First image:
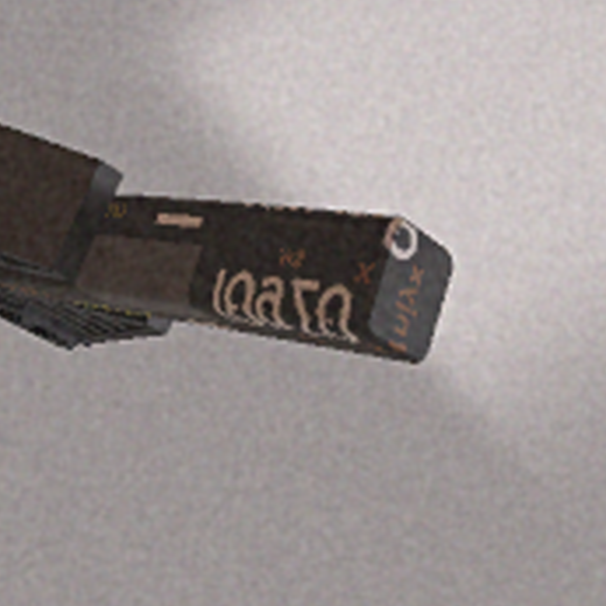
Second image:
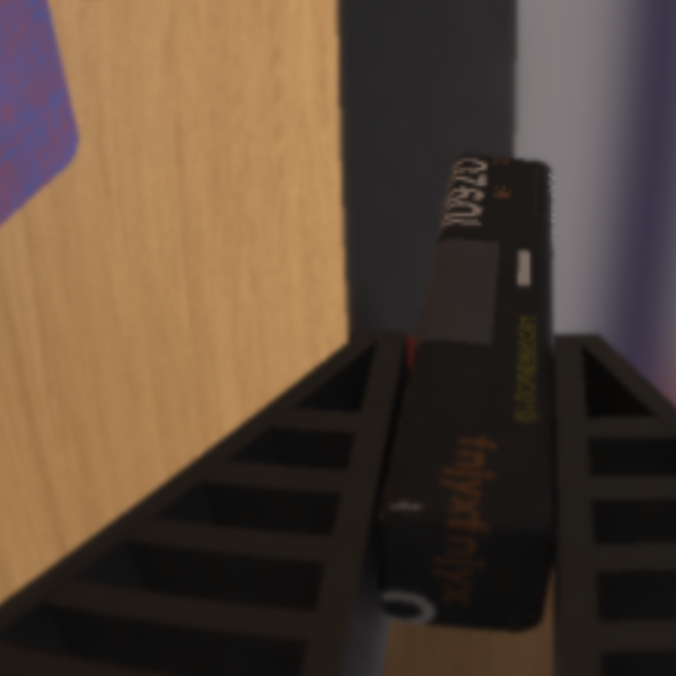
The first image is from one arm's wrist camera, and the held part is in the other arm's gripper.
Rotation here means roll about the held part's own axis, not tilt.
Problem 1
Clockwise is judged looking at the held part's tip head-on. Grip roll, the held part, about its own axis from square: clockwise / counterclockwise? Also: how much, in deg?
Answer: Counterclockwise, 5°
